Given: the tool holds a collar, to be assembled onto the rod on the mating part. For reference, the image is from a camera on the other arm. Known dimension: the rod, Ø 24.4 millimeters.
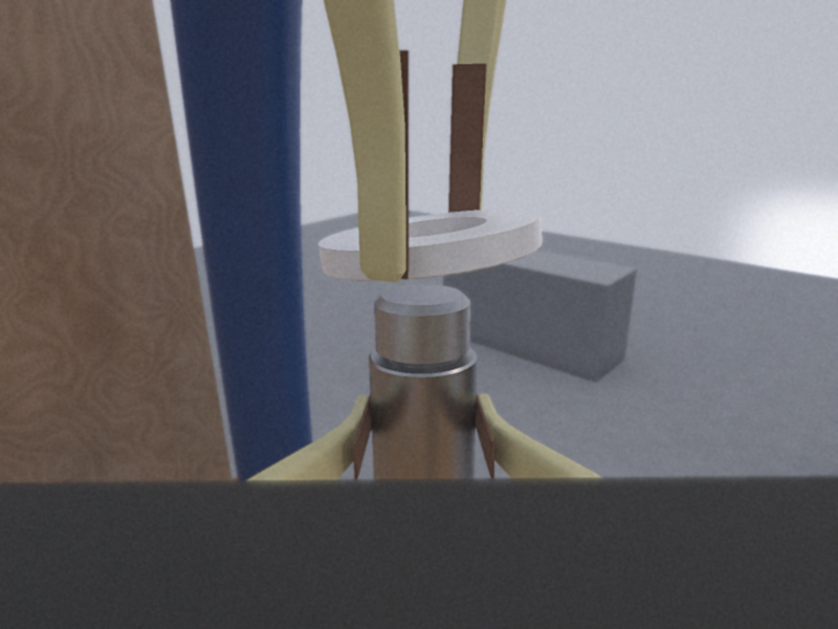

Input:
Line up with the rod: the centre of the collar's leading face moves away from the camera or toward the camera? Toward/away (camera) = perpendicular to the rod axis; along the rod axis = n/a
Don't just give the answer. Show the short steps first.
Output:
Leading end at (431, 253), rod at (421, 294)
Gap along the axis ≈ 12.0 mm
Pushed straight on, it lands at (431, 304)
Its miss has a component of 10.4 px toward the camera
Scale that way ≈ 1.09 px/mm
Offset = 10.4 / 1.09 = 9.5 mm
=> away

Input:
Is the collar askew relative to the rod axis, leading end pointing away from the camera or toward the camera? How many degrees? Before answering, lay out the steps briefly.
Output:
If it were straight, the collar would be seen about 79° from end-on
It's seen about 80° from end-on
Its rear end leans 80 - 79 = 1° away from the camera, so its leading end points toward the camera
=> toward, 1°

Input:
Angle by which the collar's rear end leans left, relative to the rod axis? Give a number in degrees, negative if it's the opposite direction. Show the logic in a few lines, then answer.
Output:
Leading end at (431, 253)
10 mm back along its center line: (425, 209)
If it were straight, that would be at (430, 209)
The difference has a component of 5.1 px left
At about 4.48 px/mm, that's 5.1 / 4.48 = 1.1 mm
Its rear end leans asin(1.1 / 10) = 6° that way, so its leading end points right
=> 6

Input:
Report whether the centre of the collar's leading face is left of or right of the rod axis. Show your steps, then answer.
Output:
Leading end at (431, 253), rod at (421, 294)
Gap along the axis ≈ 12.0 mm
Pushed straight on, it lands at (431, 304)
Its miss has a component of 9.6 px right
Scale that way ≈ 4.12 px/mm
Offset = 9.6 / 4.12 = 2.3 mm
=> right

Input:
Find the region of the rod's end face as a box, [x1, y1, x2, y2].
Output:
[381, 284, 462, 305]

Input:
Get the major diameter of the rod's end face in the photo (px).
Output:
81 px

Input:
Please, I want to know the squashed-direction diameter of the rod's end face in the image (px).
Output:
21 px

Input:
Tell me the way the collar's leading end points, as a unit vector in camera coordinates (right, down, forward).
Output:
[0.13, 0.95, 0.27]

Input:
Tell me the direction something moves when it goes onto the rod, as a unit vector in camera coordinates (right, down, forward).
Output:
[0.01, 0.96, 0.29]

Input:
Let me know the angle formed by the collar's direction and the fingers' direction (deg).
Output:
10°

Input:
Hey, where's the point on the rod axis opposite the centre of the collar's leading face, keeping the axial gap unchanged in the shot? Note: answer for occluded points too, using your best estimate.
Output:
(421, 246)
